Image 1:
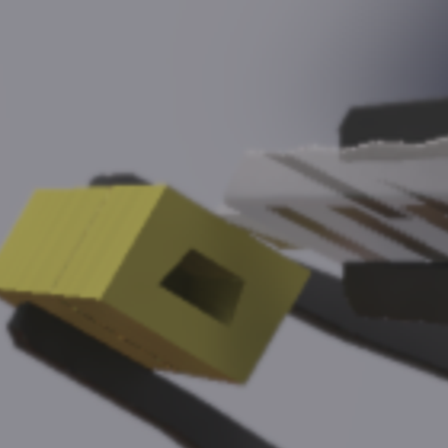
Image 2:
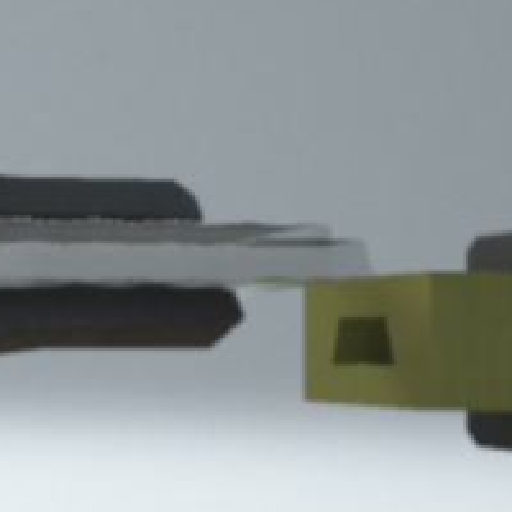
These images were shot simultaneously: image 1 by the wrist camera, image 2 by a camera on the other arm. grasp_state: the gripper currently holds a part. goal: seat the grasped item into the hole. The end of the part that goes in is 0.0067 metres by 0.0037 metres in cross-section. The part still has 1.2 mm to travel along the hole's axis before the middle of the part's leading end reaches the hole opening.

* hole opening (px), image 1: (206, 285)
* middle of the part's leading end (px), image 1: (250, 213)
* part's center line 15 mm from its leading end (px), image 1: (375, 213)
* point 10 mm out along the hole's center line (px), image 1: (281, 290)
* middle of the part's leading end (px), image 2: (347, 262)
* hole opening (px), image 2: (361, 341)
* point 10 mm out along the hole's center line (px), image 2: (264, 341)
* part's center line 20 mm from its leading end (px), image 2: (149, 261)
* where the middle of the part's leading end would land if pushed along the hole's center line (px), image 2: (358, 263)
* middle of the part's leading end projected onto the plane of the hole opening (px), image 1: (242, 213)
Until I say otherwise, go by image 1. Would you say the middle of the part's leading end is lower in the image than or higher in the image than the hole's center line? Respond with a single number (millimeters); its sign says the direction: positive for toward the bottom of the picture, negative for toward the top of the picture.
-6.6
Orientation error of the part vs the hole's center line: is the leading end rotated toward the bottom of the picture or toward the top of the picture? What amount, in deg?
0 deg
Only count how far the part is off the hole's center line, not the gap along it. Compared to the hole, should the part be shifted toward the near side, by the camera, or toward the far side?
Toward the near side, 3.3 mm.
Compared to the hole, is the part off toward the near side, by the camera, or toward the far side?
Toward the far side, 3.3 mm.
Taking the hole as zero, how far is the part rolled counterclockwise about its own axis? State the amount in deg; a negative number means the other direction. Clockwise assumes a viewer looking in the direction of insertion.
4
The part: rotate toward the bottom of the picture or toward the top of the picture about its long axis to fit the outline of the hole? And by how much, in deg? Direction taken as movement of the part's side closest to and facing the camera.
4 deg up
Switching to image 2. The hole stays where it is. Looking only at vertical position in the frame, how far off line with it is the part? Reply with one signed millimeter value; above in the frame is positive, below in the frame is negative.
+7.4 mm
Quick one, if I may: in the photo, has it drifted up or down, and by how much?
Up, 7.4 mm
